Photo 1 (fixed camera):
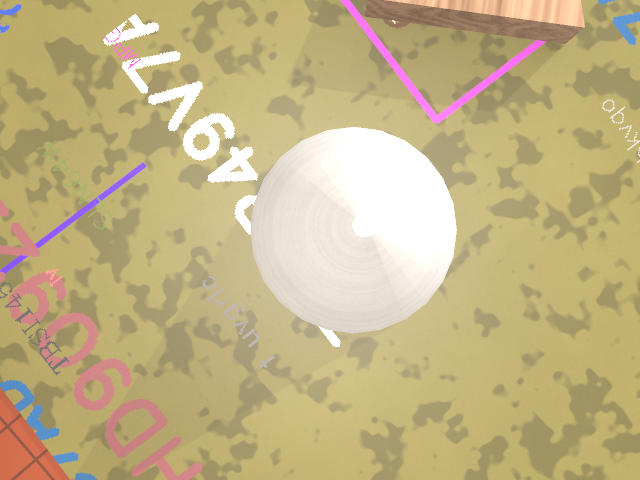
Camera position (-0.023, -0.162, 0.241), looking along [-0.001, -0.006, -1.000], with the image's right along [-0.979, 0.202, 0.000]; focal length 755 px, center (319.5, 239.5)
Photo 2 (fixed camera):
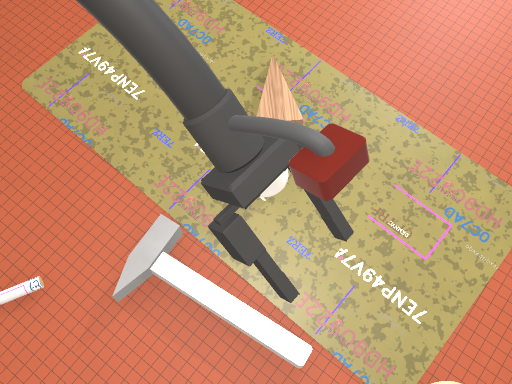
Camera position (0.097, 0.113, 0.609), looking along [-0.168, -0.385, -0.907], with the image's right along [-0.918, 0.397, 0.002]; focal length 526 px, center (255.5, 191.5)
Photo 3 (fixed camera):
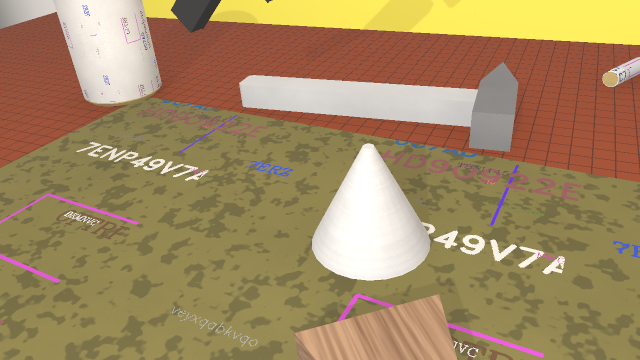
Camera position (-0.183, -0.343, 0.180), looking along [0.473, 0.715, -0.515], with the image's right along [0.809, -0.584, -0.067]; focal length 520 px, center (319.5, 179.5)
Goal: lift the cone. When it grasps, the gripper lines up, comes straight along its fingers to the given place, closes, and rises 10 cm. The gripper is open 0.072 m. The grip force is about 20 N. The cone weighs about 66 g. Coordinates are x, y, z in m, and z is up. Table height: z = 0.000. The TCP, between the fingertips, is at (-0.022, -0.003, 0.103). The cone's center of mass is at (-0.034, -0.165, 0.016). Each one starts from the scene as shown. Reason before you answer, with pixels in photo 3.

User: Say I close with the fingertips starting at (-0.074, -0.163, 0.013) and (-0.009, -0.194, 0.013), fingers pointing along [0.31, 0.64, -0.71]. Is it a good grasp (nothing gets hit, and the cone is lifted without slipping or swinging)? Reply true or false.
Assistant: Open fingertips: (308, 250) and (442, 228)
Their height above the table: 0.013 m
Way in: clear.
The fingers overlap it by 0.013 m from their tips.
They meet a corner or a slope.
That's too steep for friction to hold.
Answer: false

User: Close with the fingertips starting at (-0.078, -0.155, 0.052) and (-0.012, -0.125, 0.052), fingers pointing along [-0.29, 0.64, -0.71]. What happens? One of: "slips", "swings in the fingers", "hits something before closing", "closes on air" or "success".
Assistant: Open fingertips: (285, 180) and (353, 121)
Their height above the table: 0.052 m
Way in: clear.
Between the pads: nothing. They close 0.003 m to the side of it.
Answer: closes on air

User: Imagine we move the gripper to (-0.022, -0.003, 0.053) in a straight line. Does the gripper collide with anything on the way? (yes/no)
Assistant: Path of the gripper's tip: (228, 5) to (239, 74)
Height above the table: 0.103 m to 0.053 m
Nothing is in the way.
Answer: no
